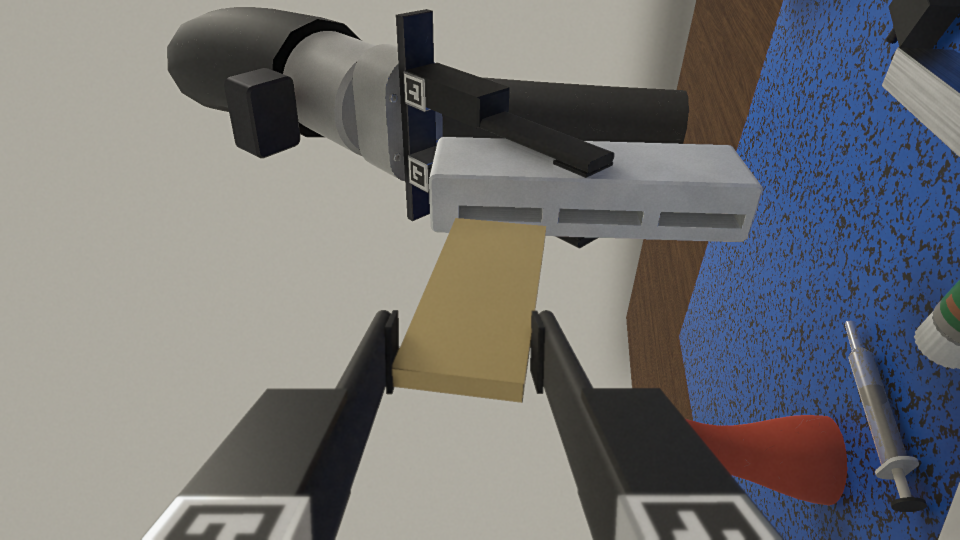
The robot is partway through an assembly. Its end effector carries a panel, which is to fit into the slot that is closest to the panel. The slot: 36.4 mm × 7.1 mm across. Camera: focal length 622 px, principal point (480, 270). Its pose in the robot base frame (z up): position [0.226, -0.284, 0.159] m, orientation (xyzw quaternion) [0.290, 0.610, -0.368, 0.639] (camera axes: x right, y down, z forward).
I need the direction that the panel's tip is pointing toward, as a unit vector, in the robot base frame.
[0.06, -1.00, -0.04]

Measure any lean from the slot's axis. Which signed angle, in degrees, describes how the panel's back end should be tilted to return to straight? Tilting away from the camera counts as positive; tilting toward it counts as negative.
+4°

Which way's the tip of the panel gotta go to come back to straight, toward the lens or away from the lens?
Toward

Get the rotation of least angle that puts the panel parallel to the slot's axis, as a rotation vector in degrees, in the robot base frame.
[-7, 0, -4]

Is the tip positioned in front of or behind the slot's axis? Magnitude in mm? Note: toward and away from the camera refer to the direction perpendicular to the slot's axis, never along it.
7.3 mm in front
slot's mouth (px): (500, 214)
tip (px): (500, 229)
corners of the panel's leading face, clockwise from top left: (455, 217), (546, 225), (545, 241), (455, 232)
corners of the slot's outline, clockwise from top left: (458, 205), (542, 208), (541, 222), (458, 219)
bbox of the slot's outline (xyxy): [458, 205, 542, 222]
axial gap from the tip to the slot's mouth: 25.3 mm
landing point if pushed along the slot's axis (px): (500, 199)
